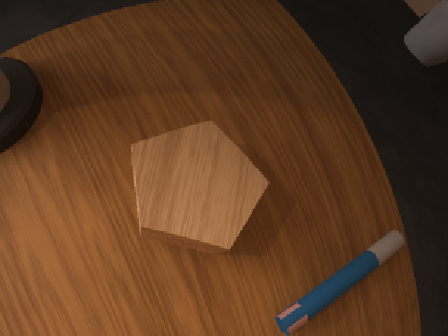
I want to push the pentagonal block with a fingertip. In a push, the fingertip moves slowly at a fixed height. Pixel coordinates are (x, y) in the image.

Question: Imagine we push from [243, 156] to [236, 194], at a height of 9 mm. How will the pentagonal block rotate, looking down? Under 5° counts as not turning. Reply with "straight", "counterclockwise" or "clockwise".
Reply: clockwise

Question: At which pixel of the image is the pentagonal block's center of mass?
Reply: [192, 189]

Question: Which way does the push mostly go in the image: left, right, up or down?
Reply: down
